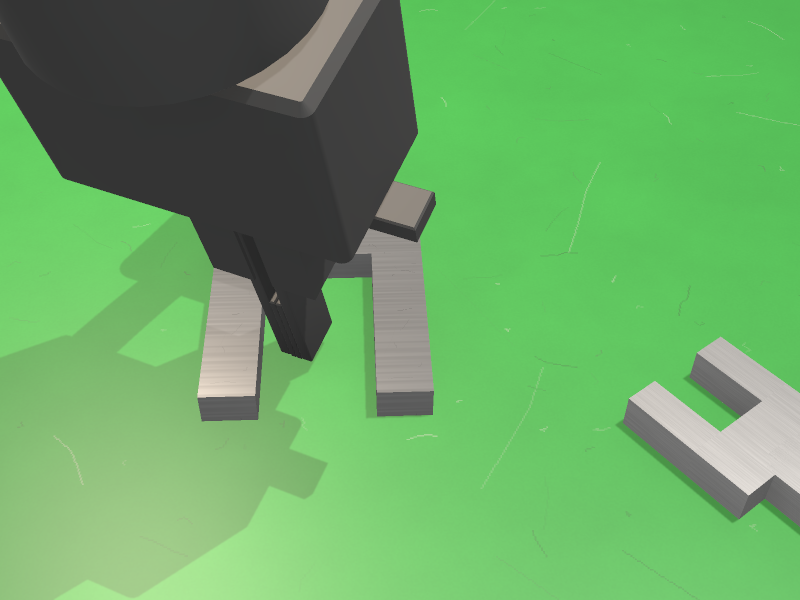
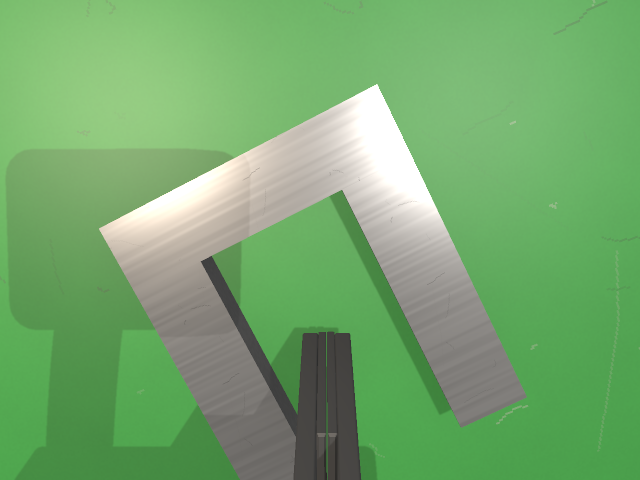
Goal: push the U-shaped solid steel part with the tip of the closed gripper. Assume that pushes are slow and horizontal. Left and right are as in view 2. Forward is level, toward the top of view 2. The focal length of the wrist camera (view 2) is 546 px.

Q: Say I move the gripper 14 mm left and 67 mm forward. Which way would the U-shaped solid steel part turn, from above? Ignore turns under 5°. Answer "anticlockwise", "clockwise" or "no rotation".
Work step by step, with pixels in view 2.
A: The push goes from (326, 357) to (266, 86).
In view 2, it goes mostly up.
The center of mass is at (306, 287).
The push's line passes through the center of mass.
Pushing up, through the center of mass, slides it with almost no turn.
Answer: no rotation
